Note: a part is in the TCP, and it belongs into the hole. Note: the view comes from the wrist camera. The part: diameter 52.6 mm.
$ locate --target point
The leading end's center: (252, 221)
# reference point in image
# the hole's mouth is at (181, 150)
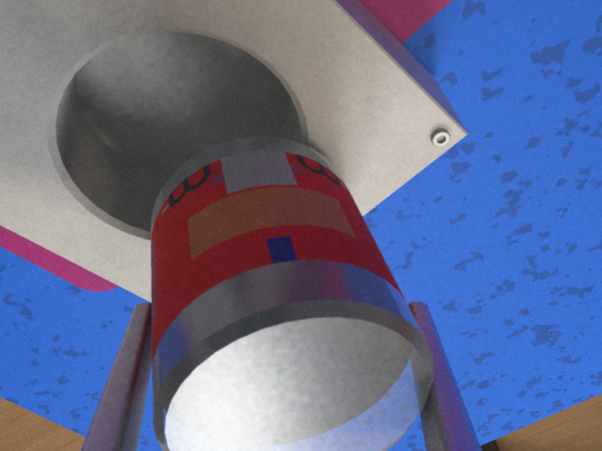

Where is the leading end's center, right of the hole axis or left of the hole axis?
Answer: right
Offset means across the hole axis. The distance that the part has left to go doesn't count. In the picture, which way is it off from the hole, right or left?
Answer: right
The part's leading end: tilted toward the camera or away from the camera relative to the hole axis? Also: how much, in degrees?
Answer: away, 5.1°
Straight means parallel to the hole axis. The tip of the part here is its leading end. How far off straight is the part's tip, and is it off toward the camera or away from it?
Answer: 5.1°, away from the camera
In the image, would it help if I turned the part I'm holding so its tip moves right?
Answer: Yes
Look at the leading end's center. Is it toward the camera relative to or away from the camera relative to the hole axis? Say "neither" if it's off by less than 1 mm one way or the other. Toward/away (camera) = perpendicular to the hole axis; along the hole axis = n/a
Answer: away
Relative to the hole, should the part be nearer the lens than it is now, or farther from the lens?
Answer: Nearer
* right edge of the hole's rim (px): (301, 151)
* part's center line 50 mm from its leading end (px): (289, 368)
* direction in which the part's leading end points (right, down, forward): [-0.20, -0.55, 0.81]
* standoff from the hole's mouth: 5.4 mm
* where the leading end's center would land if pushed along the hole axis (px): (251, 208)
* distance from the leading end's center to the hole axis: 26.0 mm
